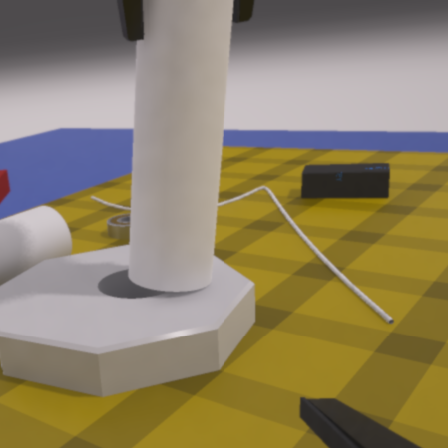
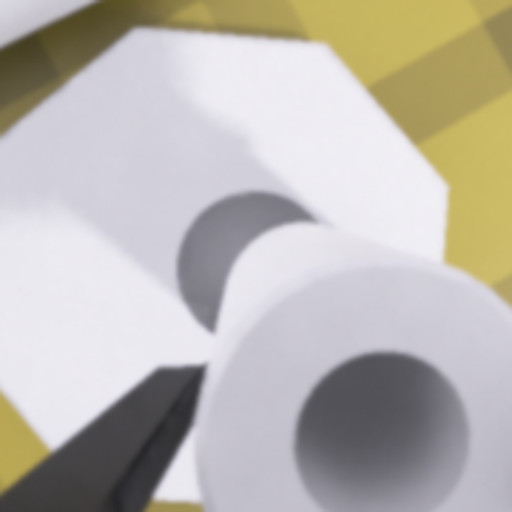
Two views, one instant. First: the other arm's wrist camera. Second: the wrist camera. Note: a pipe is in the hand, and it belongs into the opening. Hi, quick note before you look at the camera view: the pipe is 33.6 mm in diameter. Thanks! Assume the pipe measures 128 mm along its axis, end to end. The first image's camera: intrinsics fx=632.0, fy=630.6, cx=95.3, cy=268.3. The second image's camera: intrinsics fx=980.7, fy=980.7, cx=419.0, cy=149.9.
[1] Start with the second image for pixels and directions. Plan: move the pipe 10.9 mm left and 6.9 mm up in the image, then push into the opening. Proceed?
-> No. Tilt the pipe's back end 7° left, pivoting on its tip. Then make that move, and guide it straight in.
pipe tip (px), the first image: (169, 276)
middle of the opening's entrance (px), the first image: (138, 282)
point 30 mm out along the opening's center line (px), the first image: (132, 212)
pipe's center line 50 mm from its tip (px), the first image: (176, 153)
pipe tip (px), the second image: (303, 300)
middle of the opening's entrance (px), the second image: (254, 268)
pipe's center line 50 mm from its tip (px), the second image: (319, 329)
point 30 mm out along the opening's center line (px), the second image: (236, 275)
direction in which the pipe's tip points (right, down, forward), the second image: [-0.17, 0.05, 0.98]
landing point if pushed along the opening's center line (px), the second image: (303, 299)
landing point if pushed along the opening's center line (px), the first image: (169, 281)
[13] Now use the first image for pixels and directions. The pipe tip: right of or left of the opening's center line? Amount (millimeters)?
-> right, 12.7 mm
